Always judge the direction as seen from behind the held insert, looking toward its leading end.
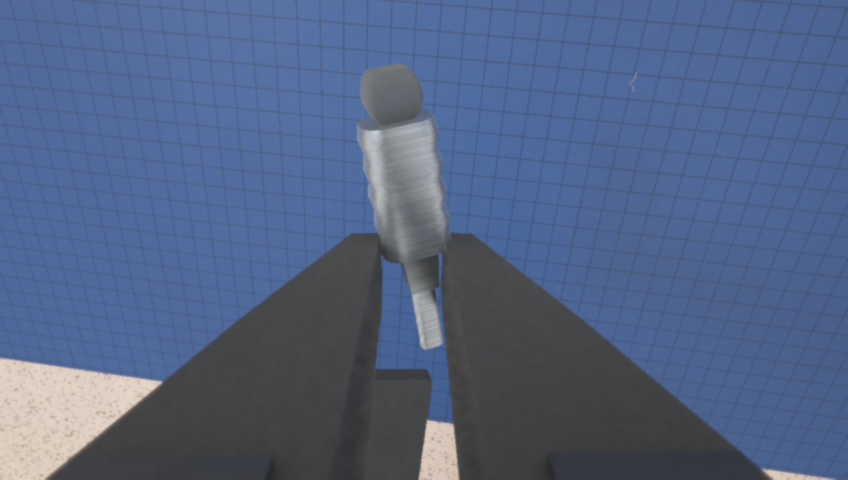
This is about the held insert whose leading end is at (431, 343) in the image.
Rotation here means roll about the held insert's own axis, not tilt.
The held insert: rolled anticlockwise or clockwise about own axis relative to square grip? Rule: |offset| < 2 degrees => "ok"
anticlockwise

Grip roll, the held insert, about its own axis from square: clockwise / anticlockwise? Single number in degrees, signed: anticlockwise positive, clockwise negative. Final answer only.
16.7
